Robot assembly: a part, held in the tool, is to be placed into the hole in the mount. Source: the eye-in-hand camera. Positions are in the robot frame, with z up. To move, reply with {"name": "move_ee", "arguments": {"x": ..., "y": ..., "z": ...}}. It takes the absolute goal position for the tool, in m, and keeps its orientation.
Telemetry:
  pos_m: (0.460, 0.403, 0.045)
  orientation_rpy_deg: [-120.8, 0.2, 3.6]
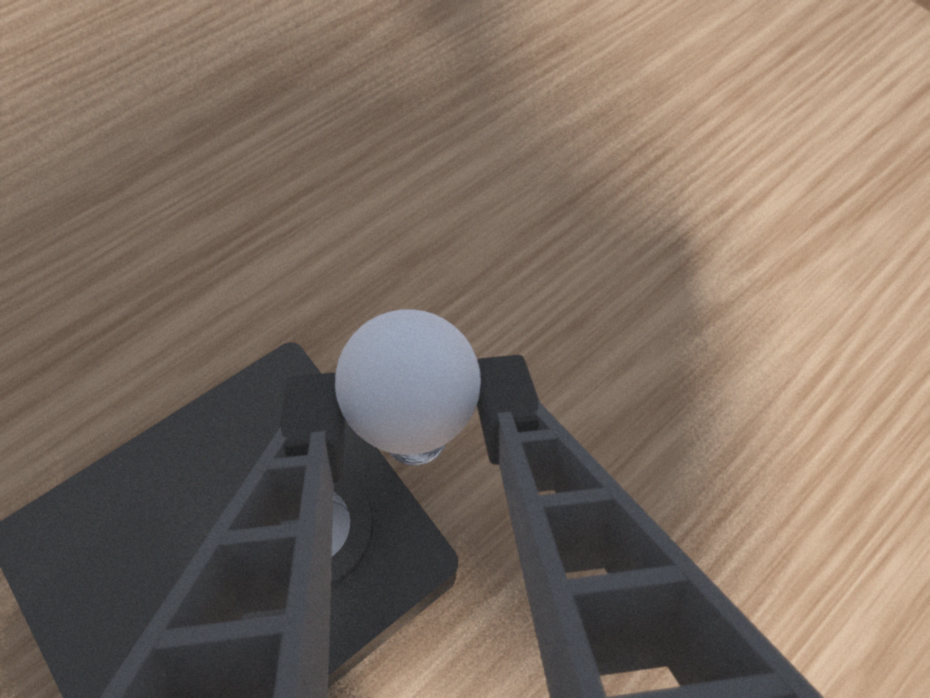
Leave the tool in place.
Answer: {"name": "move_ee", "arguments": {"x": 0.460, "y": 0.403, "z": 0.045}}
